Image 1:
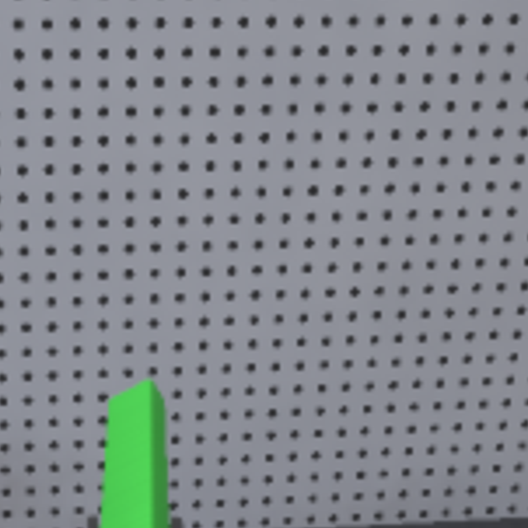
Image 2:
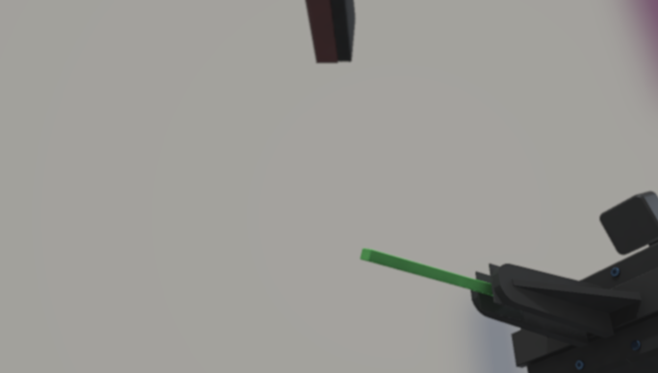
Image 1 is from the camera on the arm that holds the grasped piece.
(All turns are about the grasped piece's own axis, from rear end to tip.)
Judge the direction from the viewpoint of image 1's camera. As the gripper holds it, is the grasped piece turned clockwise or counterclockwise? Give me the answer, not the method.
Counterclockwise

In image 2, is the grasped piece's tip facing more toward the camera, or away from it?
Toward

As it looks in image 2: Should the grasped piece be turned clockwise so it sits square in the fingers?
No

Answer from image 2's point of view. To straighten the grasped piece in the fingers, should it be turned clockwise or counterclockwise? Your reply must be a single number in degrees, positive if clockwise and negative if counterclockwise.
-29.9

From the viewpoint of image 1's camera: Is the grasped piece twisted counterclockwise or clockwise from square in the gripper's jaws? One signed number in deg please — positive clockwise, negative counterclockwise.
-29.9
